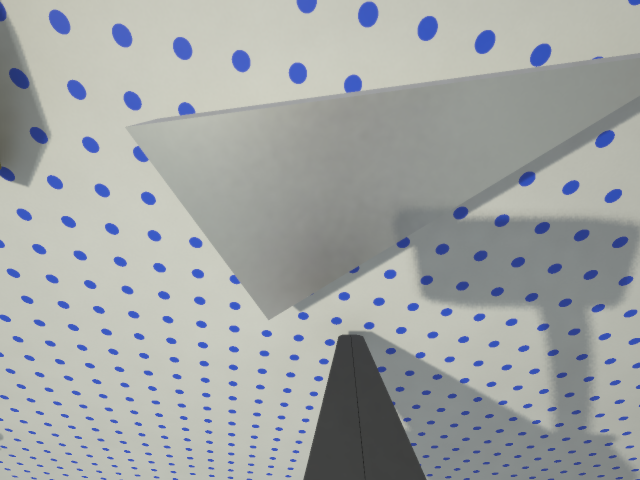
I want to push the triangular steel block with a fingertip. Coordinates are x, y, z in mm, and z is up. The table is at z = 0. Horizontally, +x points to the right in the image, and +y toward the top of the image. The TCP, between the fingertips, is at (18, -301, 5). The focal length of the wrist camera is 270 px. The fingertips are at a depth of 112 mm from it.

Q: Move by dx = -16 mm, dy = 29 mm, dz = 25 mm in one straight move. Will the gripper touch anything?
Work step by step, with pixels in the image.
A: Path of the gripper's tip: (350, 340) to (305, 347)
Height above the table: 5 mm to 30 mm
Nothing is in the way.
Answer: No.
